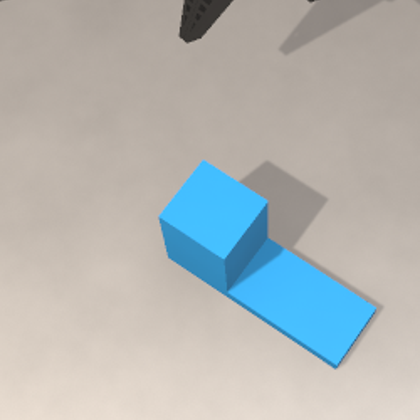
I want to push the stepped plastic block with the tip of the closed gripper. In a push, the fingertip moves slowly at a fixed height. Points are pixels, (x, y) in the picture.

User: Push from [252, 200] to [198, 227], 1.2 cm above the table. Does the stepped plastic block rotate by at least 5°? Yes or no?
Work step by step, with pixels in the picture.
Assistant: In the picture, it goes mostly left.
The center of mass is at [233, 245]. Projected to the push's height, it's at [234, 255].
The push's line passes above the center of mass.
Pushing left, above the center of mass, turns it counterclockwise.
Answer: Yes
